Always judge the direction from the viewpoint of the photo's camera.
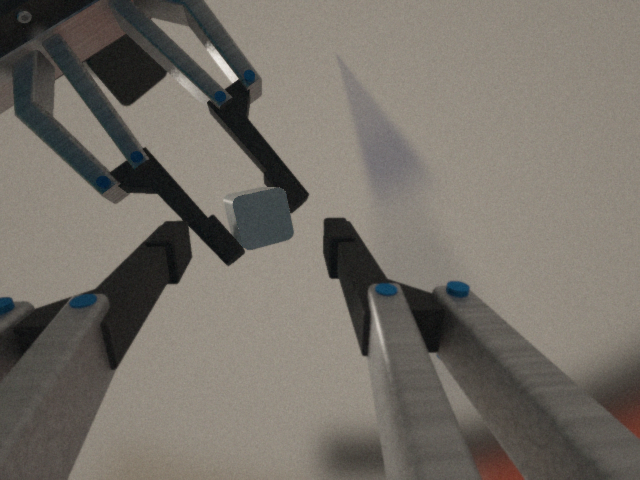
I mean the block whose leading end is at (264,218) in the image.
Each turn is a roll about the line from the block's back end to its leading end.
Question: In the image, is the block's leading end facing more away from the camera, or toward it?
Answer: toward
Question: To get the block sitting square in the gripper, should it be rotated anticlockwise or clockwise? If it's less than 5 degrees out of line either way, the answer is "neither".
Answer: anticlockwise
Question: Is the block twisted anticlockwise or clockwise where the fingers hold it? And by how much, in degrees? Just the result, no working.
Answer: clockwise, 26 degrees
